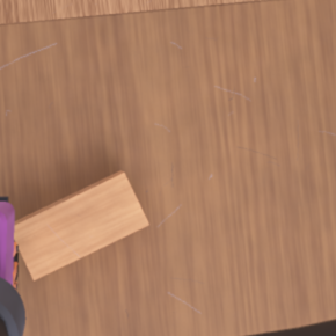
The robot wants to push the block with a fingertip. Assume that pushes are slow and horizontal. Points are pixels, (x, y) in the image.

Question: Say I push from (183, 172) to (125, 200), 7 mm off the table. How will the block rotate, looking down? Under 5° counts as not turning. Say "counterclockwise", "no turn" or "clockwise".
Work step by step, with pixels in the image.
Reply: In the image, it goes mostly left.
The center of mass is at (79, 223).
The push's line passes through the center of mass.
Pushing left, through the center of mass, slides it with almost no turn.
Answer: no turn
